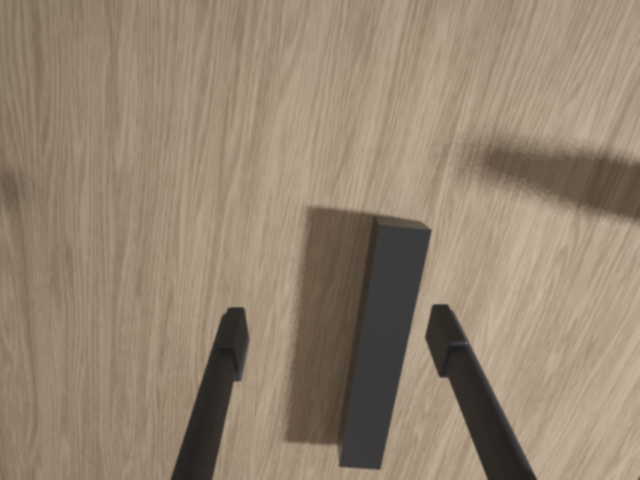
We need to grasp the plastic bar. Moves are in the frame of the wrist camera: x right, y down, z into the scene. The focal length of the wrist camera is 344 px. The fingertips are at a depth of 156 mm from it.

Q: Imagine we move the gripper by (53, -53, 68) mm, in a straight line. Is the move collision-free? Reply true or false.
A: true

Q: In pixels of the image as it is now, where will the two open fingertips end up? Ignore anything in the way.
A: (351, 216) and (476, 215)

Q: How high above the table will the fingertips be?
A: 53 mm
